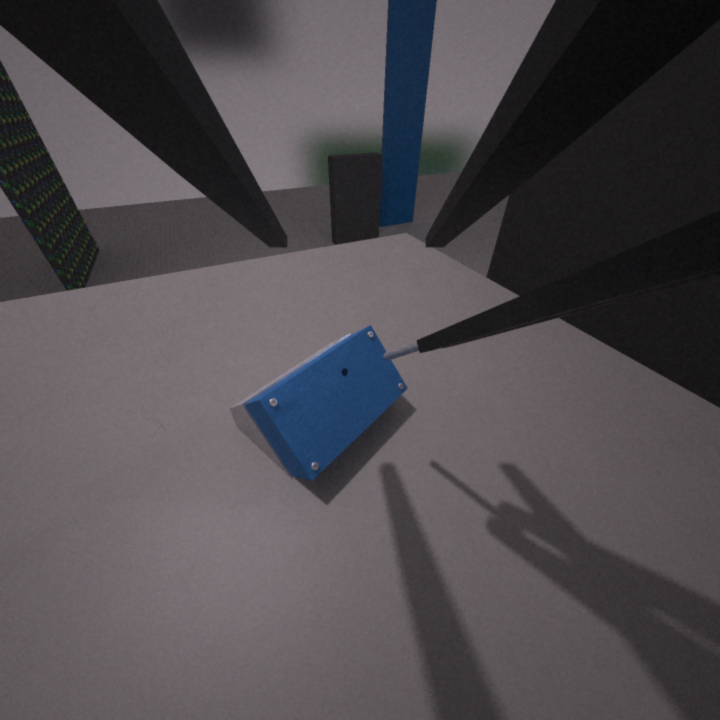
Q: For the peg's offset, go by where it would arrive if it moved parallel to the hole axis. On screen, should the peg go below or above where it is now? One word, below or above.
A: below
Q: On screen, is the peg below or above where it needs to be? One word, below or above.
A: above
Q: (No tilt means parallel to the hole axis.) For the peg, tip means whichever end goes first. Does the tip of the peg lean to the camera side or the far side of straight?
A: It leans to the far side, by 10°.
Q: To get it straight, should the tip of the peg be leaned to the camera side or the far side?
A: Lean it 10° to the camera side.
